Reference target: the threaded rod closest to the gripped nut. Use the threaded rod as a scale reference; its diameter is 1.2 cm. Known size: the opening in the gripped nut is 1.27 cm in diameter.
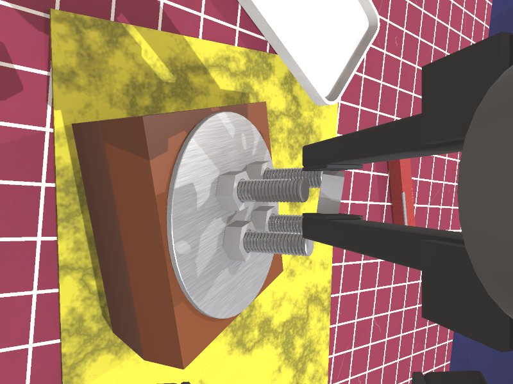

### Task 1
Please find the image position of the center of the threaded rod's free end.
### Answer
(305,190)
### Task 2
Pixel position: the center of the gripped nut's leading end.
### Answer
(319,190)
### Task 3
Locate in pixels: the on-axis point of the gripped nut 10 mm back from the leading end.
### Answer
(340,193)
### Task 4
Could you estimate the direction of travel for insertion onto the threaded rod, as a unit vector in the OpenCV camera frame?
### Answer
[-0.89, 0.00, 0.46]
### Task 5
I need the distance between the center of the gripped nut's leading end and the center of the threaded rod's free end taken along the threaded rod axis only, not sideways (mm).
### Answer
7.2 mm
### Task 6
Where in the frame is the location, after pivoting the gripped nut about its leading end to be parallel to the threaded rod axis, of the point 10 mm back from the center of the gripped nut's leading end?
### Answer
(340,190)
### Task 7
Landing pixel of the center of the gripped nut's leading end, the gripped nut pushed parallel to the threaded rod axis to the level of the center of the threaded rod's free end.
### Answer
(305,190)
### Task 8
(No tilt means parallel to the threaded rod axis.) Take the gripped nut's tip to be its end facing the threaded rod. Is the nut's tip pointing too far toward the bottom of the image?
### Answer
No
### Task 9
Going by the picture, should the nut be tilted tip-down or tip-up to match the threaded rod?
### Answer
tip-down
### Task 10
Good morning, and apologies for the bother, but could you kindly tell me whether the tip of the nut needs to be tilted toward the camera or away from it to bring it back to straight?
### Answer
Away
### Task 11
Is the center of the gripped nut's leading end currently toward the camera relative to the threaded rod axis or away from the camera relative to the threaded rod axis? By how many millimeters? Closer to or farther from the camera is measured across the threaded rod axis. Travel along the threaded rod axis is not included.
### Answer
Away, 0.9 mm
